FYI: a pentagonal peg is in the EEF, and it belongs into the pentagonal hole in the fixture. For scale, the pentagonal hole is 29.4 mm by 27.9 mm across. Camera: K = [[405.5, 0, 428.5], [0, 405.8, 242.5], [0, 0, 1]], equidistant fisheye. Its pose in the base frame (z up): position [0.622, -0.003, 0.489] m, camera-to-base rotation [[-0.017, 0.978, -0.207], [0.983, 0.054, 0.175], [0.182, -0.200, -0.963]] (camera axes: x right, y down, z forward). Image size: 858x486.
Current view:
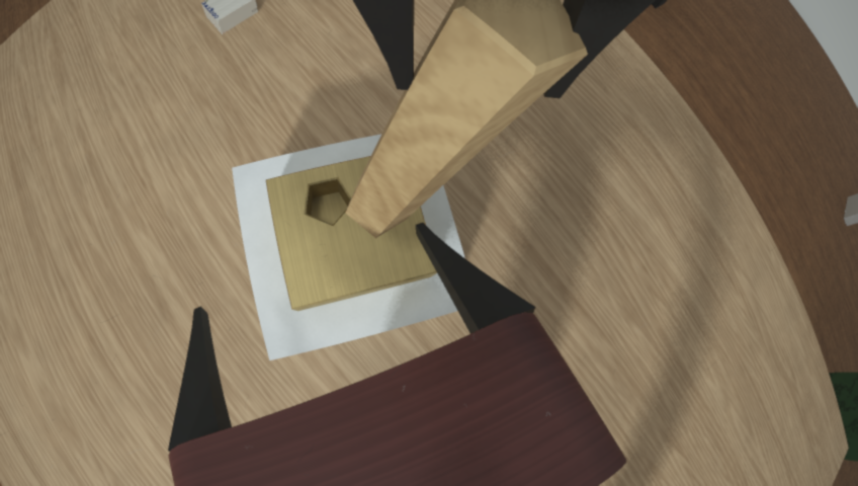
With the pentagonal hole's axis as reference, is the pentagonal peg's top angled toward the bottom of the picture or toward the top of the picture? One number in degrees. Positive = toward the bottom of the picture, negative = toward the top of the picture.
-1
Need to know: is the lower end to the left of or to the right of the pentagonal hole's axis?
Right
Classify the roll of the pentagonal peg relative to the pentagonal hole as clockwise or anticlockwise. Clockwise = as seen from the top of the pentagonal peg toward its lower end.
Clockwise
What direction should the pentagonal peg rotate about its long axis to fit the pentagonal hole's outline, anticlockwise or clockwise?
Anticlockwise
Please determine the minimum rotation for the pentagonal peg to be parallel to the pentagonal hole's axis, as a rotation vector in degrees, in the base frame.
[9, 1, 0]
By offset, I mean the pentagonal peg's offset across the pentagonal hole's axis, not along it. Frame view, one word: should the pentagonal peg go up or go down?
up
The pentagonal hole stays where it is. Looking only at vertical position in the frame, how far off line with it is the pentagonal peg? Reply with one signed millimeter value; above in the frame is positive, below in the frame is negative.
-22 mm
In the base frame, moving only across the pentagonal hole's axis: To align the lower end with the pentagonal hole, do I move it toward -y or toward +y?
-y
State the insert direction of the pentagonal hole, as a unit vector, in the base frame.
[0.00, 0.00, -1.00]
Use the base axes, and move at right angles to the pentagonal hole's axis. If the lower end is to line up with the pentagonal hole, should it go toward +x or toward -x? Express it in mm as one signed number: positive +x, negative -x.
-22
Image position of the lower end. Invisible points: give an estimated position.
(376, 206)
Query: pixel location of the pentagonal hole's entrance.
(327, 200)
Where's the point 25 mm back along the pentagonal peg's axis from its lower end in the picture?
(390, 188)
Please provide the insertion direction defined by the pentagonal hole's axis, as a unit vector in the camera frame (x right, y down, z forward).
[-0.18, 0.20, 0.96]
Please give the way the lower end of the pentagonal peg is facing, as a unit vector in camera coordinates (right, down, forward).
[-0.33, 0.21, 0.92]
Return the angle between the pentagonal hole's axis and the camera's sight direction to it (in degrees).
18°
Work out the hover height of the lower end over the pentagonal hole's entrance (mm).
64 mm
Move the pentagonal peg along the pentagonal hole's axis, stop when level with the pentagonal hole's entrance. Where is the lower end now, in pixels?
(370, 237)
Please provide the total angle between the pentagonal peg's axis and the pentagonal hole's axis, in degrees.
9°
